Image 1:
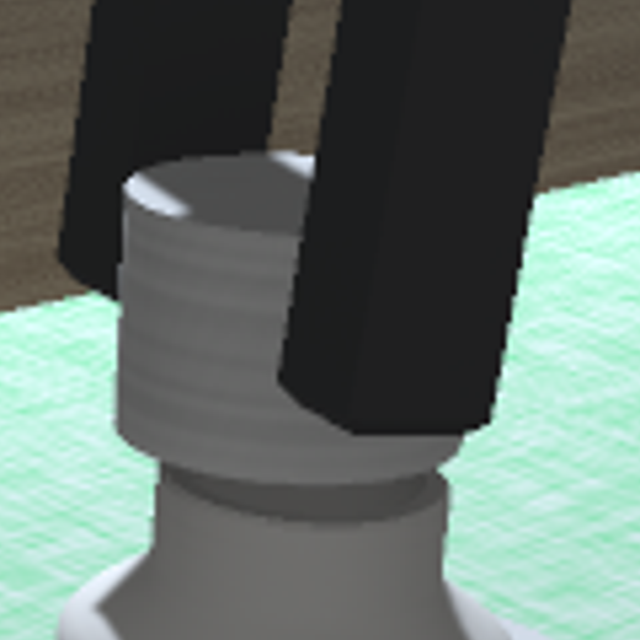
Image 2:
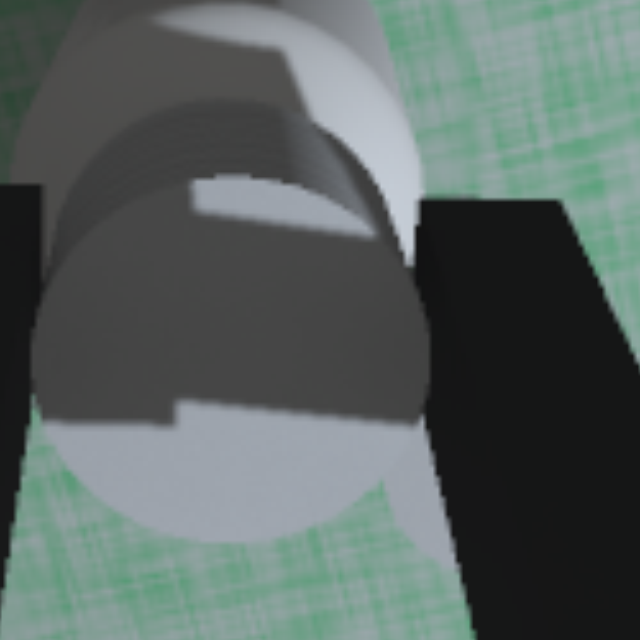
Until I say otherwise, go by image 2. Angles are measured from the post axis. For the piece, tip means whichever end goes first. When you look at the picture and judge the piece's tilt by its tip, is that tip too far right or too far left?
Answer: The tip is too far left.
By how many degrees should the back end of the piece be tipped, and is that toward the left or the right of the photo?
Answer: 2.9°, toward the left.
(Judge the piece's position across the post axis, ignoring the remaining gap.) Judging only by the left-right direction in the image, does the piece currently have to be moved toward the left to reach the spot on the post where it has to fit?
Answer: Yes
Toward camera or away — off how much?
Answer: 1.6 mm toward the camera.
